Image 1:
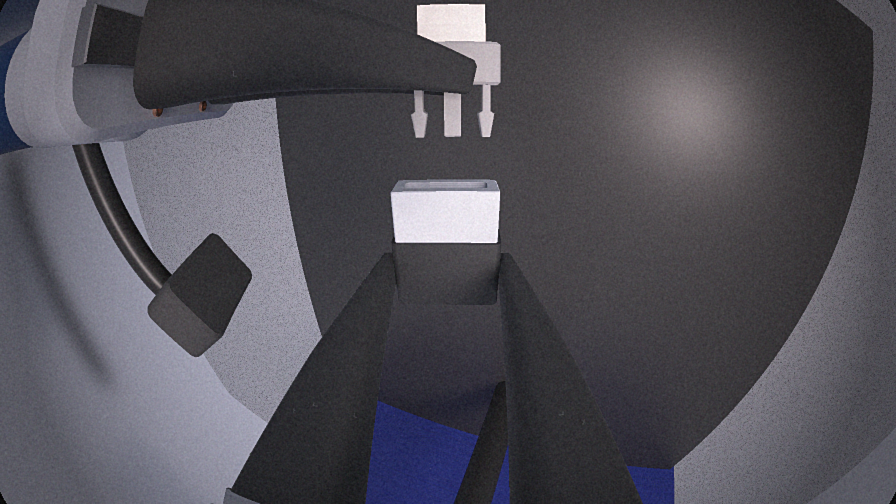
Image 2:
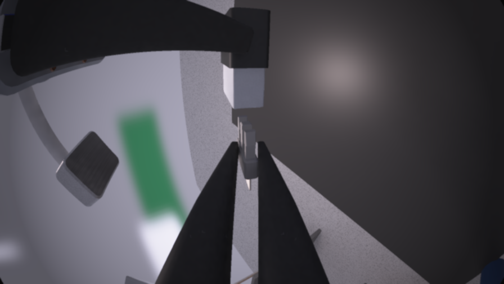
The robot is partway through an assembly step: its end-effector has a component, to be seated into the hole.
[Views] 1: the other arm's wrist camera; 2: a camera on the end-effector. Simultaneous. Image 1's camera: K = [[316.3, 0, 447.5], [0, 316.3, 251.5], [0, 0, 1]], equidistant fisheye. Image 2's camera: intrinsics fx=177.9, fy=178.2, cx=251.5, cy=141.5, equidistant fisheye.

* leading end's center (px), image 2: (245, 122)
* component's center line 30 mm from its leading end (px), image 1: (451, 55)
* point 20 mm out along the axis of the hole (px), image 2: (240, 128)

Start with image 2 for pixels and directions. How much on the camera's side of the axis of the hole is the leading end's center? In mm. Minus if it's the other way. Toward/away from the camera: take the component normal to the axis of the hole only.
-4

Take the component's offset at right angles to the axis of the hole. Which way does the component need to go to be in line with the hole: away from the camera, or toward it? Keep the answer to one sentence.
It needs to go toward the camera.

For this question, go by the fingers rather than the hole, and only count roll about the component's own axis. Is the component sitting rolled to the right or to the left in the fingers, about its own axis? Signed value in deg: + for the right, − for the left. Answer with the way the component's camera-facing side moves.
15
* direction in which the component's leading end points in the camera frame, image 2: [0.00, -0.86, -0.50]
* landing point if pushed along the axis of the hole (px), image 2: (246, 96)
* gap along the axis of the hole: 18 mm
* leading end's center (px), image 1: (452, 135)

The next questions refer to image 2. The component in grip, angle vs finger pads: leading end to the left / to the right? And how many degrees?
right, 1°
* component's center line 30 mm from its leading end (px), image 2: (246, 160)
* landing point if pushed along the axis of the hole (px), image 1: (453, 181)
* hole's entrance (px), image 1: (445, 185)
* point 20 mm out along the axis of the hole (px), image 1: (444, 131)
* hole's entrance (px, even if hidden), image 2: (240, 97)

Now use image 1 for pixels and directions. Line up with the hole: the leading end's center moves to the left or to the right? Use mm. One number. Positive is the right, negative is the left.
-3

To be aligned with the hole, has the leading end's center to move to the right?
no
